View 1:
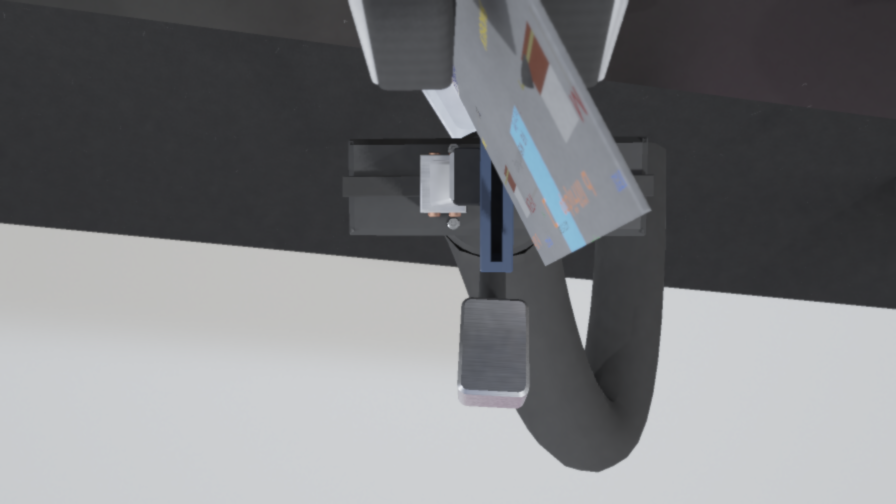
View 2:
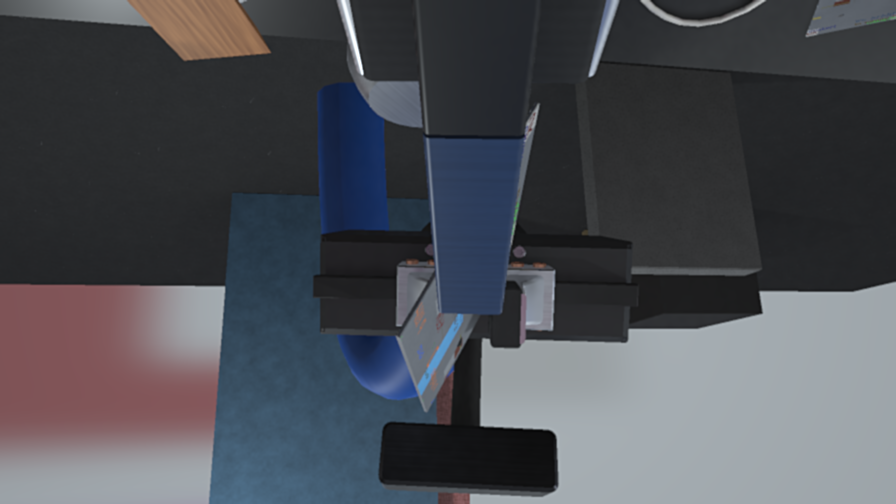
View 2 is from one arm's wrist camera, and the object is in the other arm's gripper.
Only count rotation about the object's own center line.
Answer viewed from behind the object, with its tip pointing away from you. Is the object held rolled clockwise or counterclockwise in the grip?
counterclockwise
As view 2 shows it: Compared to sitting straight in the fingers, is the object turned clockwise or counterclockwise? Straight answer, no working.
clockwise
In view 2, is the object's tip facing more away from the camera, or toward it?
toward
